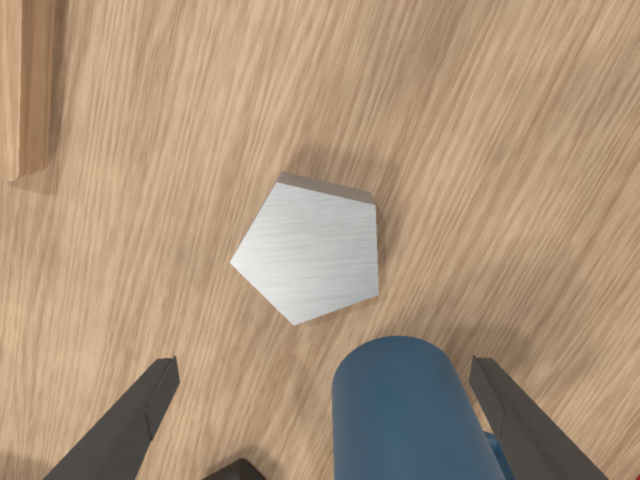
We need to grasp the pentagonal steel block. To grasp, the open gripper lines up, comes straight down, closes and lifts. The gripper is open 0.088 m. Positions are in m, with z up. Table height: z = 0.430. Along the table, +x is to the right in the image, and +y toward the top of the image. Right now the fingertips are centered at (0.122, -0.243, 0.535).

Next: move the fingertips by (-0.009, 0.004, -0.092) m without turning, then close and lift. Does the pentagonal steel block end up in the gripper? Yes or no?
Yes

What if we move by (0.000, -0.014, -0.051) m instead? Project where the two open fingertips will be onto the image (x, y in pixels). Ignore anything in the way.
(220, 320) and (426, 320)

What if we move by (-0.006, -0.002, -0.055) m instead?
(205, 291) and (413, 290)

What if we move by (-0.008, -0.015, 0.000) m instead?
(159, 408) and (439, 408)

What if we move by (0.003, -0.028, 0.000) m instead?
(199, 441) and (470, 441)
